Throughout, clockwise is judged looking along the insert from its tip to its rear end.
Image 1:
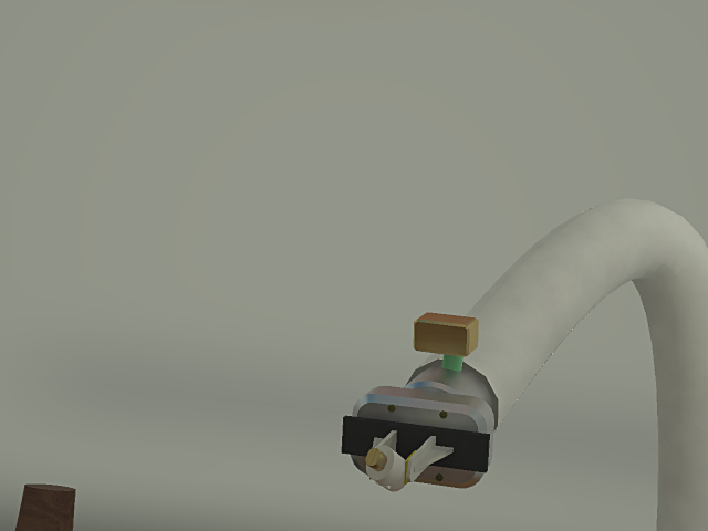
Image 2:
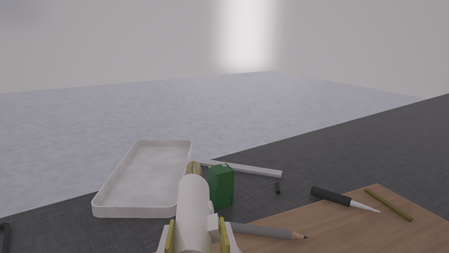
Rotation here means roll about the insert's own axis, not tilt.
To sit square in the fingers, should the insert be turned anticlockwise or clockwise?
anticlockwise
